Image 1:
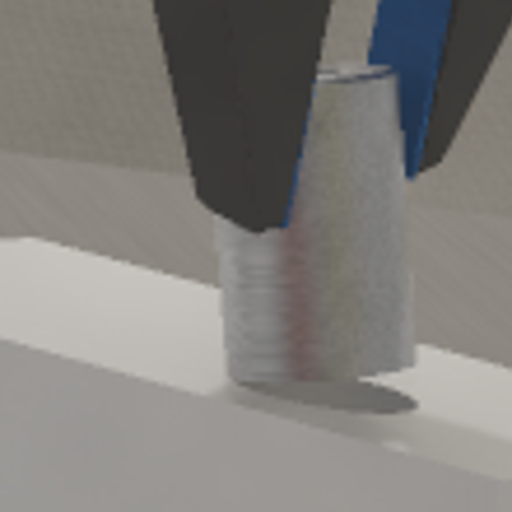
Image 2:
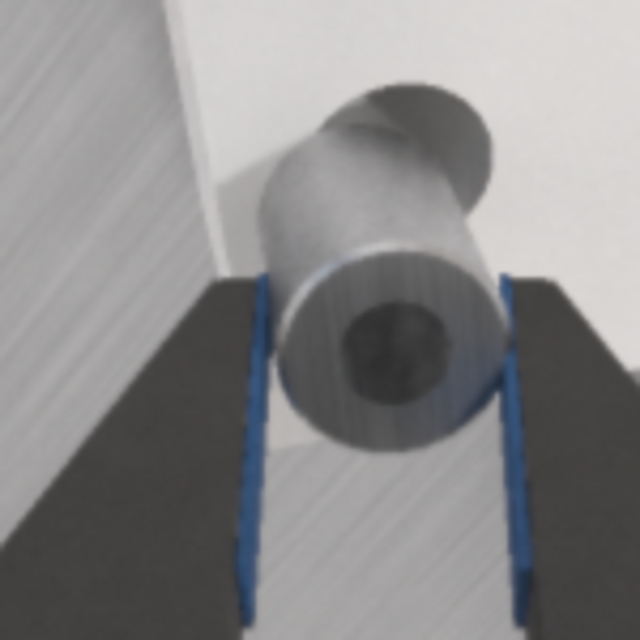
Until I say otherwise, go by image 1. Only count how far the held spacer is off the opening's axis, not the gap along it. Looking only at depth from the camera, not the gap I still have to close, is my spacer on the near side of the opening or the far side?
It's on the near side.

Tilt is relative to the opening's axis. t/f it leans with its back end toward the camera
false

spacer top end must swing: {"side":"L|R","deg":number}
{"side":"R","deg":13}

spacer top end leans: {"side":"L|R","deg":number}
{"side":"L","deg":13}

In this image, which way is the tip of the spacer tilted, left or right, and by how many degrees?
Right, 13 degrees
